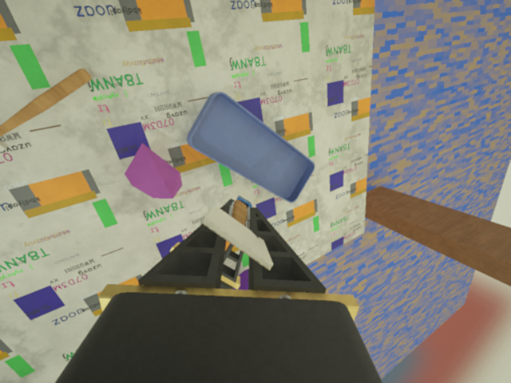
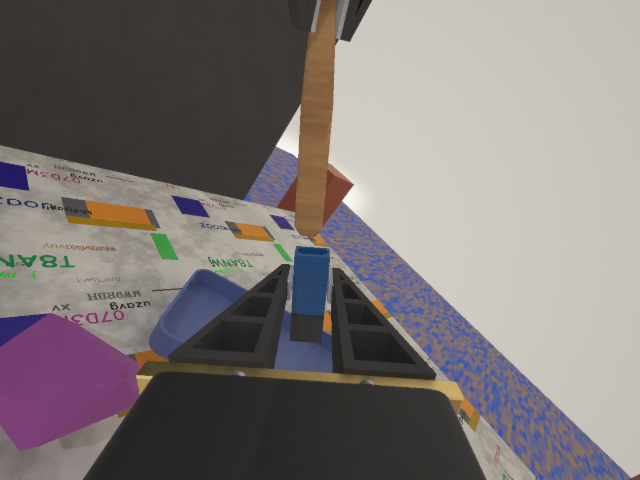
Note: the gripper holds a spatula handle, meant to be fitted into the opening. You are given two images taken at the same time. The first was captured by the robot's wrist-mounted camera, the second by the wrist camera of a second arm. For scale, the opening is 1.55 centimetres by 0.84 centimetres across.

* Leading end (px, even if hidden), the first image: [240, 205]
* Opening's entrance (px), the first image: [242, 205]
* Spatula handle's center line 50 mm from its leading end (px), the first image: [239, 210]
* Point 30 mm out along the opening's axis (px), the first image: [242, 208]
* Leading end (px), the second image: [307, 234]
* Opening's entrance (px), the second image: [312, 251]
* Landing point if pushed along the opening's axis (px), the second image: [306, 250]
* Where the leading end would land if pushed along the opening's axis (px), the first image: [240, 204]
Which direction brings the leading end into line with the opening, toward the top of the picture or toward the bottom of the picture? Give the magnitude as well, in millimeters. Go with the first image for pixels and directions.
Down, 1.7 mm
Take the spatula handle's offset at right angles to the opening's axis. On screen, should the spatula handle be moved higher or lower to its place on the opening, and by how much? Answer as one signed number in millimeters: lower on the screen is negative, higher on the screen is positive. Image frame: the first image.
-1.7 mm
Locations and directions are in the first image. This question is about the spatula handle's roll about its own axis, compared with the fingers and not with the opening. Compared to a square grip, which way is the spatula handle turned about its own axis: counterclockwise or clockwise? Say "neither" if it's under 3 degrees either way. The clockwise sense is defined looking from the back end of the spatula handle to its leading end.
Clockwise
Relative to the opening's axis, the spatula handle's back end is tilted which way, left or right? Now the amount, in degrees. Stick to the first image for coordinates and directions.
0 degrees
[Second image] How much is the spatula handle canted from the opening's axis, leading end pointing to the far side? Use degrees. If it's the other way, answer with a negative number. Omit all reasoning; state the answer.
0
